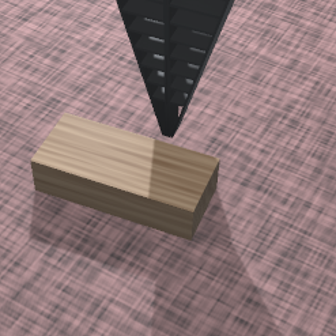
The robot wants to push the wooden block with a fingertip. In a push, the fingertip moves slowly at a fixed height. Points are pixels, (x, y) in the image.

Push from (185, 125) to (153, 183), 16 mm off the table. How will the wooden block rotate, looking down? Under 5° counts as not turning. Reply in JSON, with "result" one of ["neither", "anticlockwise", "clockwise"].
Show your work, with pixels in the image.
In the image, it goes mostly down.
The center of mass is at (125, 174). Projected to the push's height, it's at (125, 169).
The push's line passes right of the center of mass.
Pushing down, right of the center of mass, turns it clockwise.
Answer: {"result": "clockwise"}
